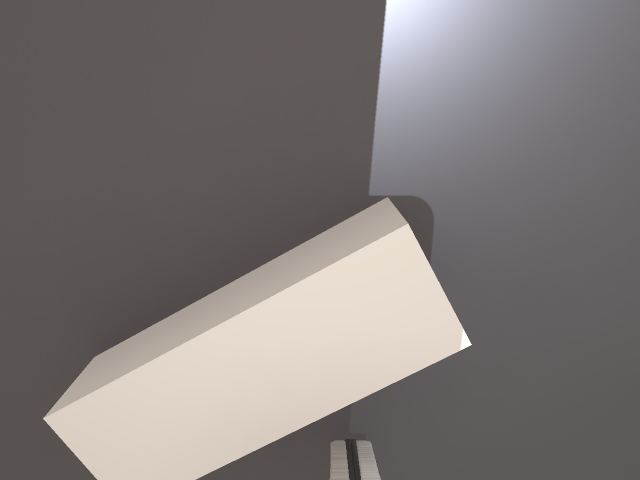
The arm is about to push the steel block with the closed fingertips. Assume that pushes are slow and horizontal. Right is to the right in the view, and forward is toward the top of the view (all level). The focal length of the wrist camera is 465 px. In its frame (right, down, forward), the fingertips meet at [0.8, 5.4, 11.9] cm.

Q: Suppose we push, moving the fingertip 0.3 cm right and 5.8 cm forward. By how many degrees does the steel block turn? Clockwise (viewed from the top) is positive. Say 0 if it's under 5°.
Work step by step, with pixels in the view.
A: The push goes from [350, 449] to [371, 233].
In the view, it goes mostly up.
The center of mass is at [260, 351]. Projected to the push's height, it's at [262, 337].
The push's line passes right of the center of mass.
Pushing up, right of the center of mass, turns it counterclockwise.
Answer: -33
